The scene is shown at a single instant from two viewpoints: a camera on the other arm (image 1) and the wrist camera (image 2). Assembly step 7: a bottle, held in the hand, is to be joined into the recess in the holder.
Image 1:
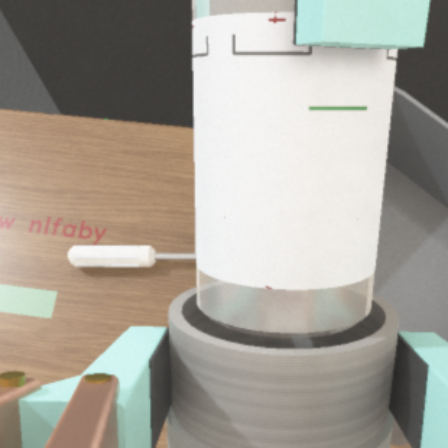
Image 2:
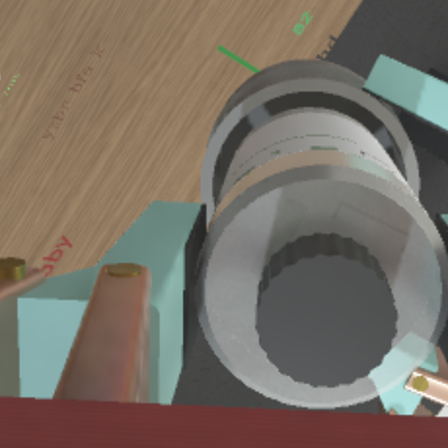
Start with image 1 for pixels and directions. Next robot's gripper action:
It's lined up and straight, so slide it straight in.
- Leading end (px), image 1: [283, 308]
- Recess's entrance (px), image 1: [283, 308]
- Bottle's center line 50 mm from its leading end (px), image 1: [291, 95]
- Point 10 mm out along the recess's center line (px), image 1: [284, 270]
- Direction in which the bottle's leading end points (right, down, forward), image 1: [-0.02, 0.92, 0.38]
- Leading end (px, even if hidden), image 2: [309, 189]
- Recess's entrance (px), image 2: [309, 188]
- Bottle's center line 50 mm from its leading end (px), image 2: [316, 243]
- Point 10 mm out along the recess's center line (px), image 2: [310, 197]
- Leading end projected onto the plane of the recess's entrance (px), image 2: [309, 188]
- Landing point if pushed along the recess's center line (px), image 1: [283, 308]
